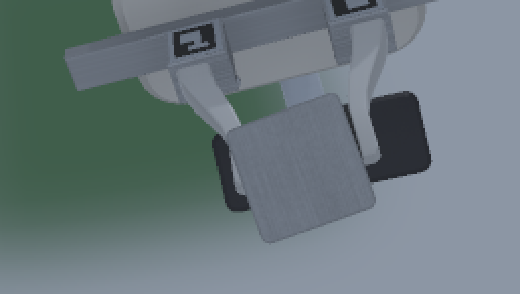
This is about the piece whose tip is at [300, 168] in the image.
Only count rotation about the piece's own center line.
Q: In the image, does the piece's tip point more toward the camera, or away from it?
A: toward
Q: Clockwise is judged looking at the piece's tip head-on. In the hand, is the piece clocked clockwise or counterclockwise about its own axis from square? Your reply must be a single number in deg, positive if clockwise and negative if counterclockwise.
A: -6
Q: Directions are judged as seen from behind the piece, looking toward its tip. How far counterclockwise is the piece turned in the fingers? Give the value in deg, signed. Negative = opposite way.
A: -6
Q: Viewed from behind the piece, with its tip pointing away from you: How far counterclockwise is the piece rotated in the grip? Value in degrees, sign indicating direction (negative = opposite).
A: -6
